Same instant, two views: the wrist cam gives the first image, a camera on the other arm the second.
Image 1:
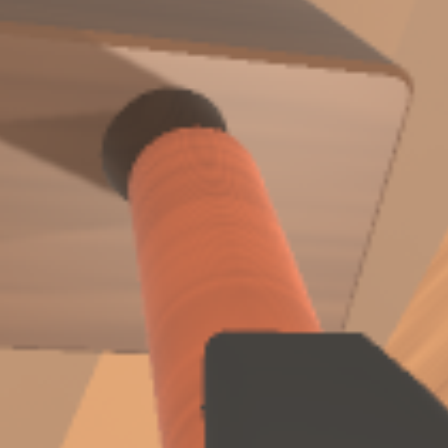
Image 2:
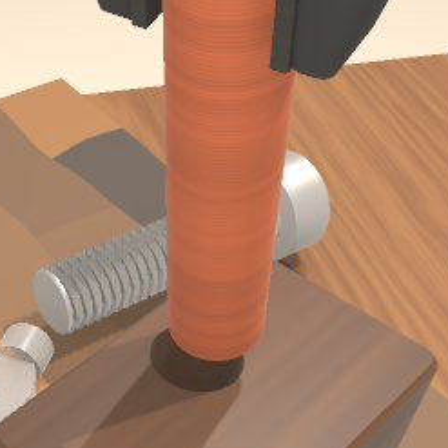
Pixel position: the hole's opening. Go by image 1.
(165, 149)
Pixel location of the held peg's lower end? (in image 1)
(194, 188)
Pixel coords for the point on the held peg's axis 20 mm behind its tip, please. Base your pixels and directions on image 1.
(212, 260)
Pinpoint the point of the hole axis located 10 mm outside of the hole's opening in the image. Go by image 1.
(187, 180)
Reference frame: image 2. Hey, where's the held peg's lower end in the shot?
(215, 322)
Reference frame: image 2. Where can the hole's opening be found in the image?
(196, 356)
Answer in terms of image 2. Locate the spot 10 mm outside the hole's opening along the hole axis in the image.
(204, 317)
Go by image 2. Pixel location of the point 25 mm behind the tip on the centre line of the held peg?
(221, 225)
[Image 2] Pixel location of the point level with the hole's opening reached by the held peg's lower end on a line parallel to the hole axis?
(208, 356)
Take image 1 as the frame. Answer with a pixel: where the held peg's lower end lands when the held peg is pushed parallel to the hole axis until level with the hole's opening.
(174, 160)
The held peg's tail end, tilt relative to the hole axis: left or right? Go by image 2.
Left
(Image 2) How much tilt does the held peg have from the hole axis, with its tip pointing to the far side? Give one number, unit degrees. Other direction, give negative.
10.2
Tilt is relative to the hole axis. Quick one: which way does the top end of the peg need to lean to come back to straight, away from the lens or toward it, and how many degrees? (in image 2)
Away from the lens, 10.2°
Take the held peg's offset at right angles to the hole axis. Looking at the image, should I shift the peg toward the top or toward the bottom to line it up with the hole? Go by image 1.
Shift it toward the top of the image.
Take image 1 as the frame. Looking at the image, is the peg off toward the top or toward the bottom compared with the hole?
It's off toward the bottom of the image.
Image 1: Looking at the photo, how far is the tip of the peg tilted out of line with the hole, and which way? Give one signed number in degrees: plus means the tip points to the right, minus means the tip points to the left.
11.4°
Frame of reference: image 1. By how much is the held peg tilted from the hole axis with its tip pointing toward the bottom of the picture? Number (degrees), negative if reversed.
1.7
